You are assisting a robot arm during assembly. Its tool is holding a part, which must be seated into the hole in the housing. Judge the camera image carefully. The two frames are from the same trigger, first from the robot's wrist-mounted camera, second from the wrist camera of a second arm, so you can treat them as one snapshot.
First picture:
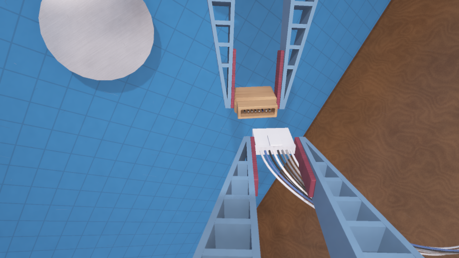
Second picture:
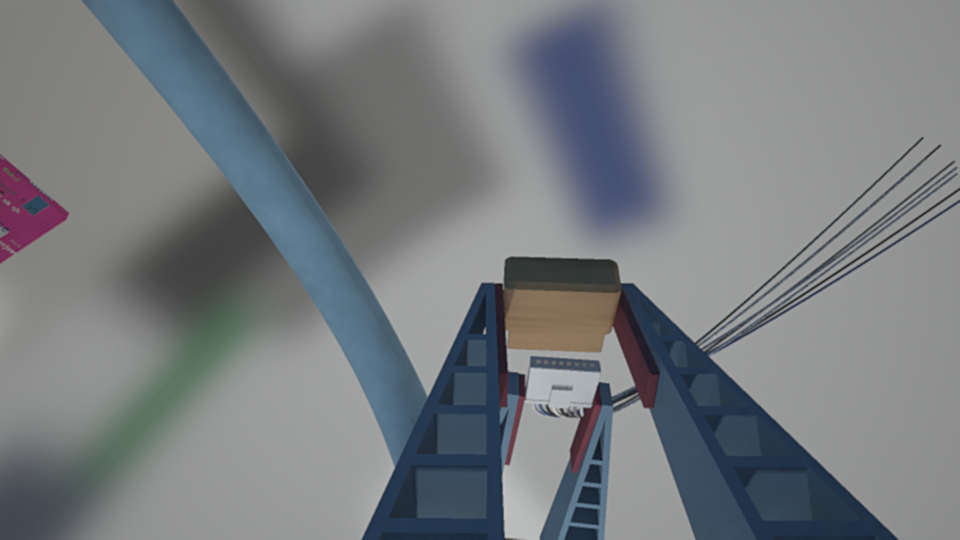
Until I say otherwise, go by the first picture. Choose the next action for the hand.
Tilt the part's back end 2° to the far side, pivoting on its leading end. Move the part 3.6 mm left and 5.3 mm to the near side. Then slide it straight in.

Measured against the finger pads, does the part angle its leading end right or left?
left
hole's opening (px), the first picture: [257, 112]
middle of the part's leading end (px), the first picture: [270, 131]
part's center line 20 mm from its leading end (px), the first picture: [275, 150]
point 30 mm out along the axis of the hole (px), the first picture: [266, 138]
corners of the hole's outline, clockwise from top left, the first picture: [240, 109], [275, 108], [274, 115], [240, 116]
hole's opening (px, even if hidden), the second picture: [553, 338]
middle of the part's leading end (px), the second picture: [565, 363]
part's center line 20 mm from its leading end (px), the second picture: [557, 398]
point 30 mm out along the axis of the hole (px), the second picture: [547, 394]
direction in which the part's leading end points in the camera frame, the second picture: [0.03, -0.73, -0.69]
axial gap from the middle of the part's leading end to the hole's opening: 17.5 mm
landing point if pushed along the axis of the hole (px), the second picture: [570, 329]
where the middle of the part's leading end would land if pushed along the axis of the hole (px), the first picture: [264, 116]

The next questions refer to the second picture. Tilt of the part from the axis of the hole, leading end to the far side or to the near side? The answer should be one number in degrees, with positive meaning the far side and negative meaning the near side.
2

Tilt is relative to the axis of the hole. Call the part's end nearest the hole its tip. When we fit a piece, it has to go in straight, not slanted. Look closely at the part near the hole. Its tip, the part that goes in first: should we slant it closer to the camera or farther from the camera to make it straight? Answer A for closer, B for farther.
A
